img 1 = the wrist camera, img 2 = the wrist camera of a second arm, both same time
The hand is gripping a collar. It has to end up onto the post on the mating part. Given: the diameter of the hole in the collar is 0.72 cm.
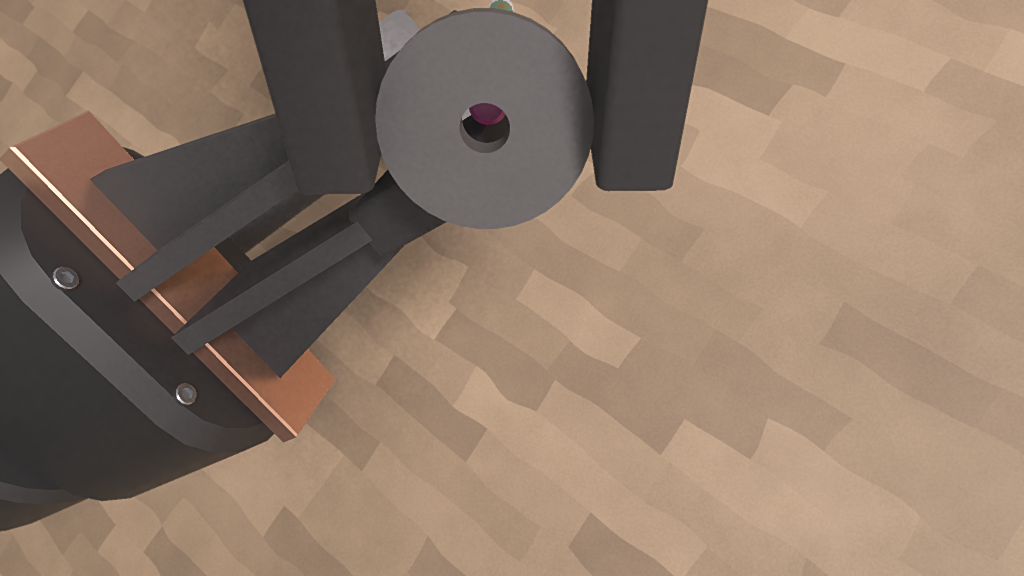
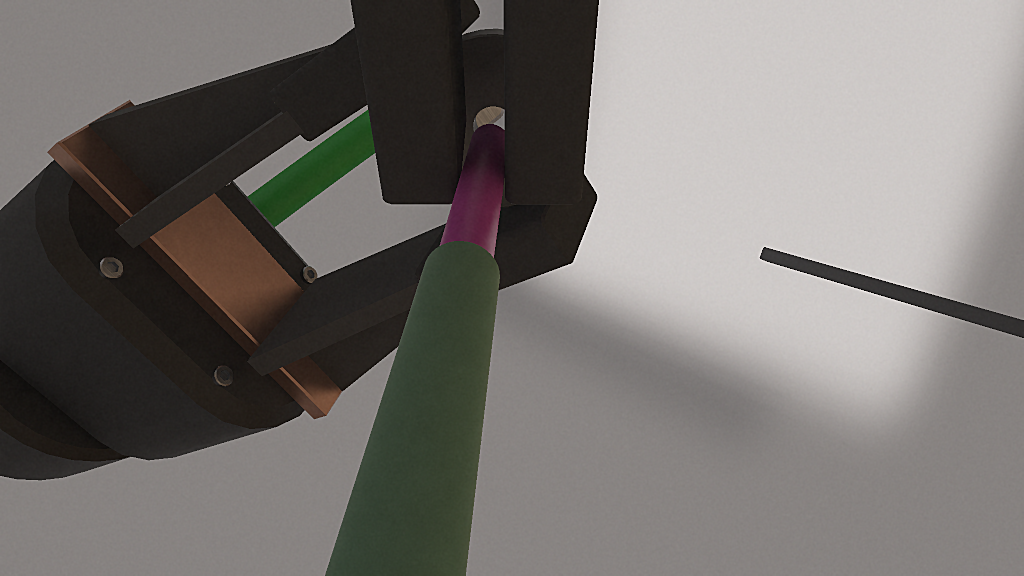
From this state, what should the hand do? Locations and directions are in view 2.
It's lined up and straight, so slide it straight on.
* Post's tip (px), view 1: [487, 106]
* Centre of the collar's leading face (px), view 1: [486, 119]
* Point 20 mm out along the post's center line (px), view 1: [483, 141]
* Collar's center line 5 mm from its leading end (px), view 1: [484, 127]
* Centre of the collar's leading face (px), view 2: [493, 127]
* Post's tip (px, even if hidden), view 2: [490, 141]
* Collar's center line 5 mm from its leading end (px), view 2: [495, 118]
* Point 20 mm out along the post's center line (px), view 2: [497, 108]
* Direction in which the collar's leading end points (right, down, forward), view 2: [-0.04, 0.50, -0.87]
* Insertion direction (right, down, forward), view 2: [-0.04, 0.50, -0.87]
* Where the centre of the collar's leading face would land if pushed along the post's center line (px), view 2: [490, 141]
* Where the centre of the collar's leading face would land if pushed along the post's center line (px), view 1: [487, 106]
